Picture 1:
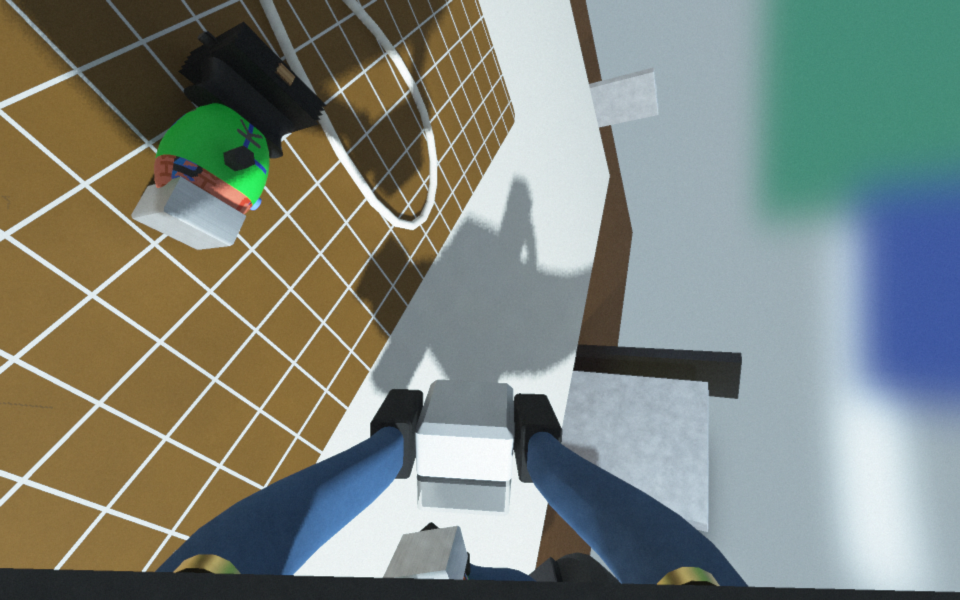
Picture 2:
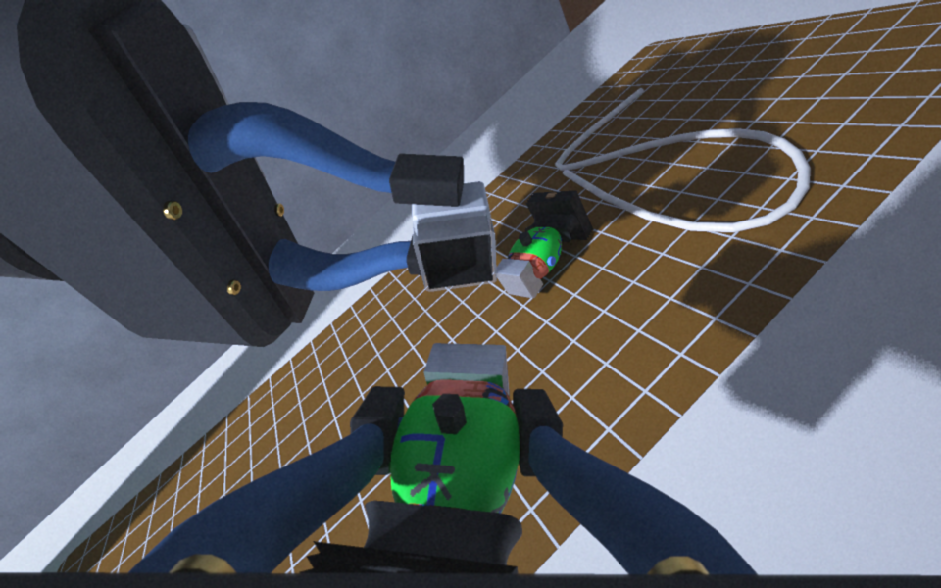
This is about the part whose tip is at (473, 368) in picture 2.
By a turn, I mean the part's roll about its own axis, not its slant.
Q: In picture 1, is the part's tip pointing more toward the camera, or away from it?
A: Toward
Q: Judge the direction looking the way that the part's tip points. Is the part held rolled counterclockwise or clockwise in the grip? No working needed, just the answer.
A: Counterclockwise
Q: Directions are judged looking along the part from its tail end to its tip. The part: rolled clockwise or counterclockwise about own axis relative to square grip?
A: Counterclockwise
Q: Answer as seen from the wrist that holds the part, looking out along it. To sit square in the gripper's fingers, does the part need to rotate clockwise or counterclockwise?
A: Clockwise
